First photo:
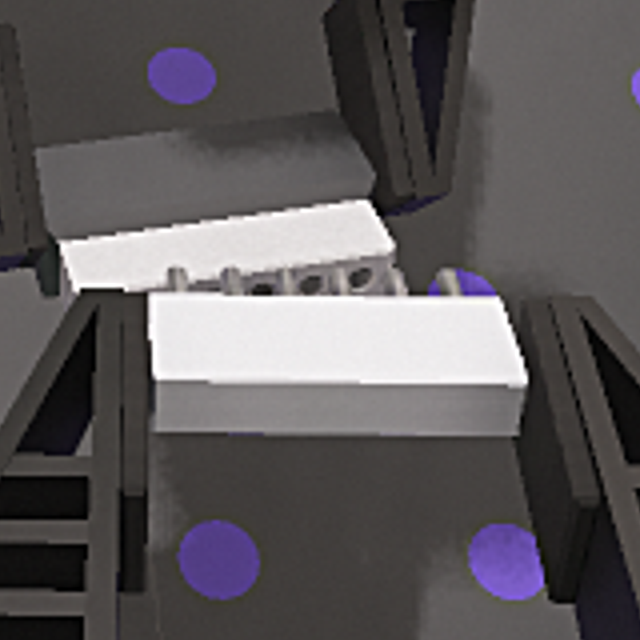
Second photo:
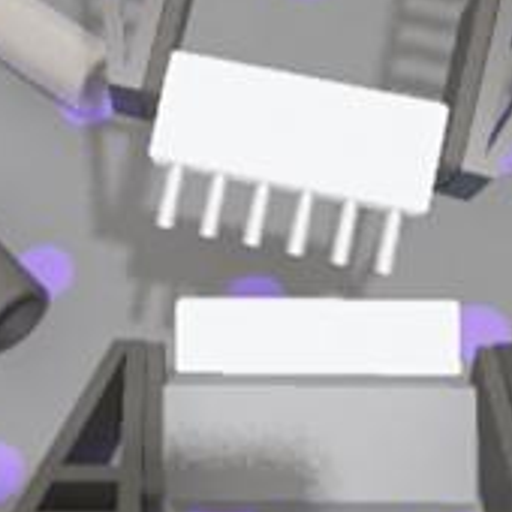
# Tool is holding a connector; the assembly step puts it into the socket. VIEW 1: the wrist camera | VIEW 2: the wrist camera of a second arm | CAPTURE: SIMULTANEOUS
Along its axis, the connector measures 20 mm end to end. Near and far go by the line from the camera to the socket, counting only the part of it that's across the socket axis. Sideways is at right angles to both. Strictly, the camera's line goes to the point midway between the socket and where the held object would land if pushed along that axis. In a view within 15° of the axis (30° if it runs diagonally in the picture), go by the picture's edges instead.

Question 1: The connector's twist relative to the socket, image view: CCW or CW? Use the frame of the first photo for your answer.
CW
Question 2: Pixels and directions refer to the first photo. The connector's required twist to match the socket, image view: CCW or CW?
CCW
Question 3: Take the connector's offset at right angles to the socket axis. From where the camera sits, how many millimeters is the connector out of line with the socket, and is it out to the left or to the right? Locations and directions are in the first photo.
7 mm, to the right
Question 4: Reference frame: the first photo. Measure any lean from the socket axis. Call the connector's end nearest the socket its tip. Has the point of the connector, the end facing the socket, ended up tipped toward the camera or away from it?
Away from it
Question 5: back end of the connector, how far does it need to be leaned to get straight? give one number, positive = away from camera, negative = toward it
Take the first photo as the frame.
+9°
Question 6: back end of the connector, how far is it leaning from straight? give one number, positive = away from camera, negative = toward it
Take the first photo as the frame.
-9°
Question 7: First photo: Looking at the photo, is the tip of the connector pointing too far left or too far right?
It's pointing too far right.
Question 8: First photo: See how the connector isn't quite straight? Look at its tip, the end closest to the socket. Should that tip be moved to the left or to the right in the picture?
Left
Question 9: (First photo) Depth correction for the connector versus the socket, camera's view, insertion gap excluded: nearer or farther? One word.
farther
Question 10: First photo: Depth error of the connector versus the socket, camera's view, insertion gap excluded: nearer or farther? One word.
nearer
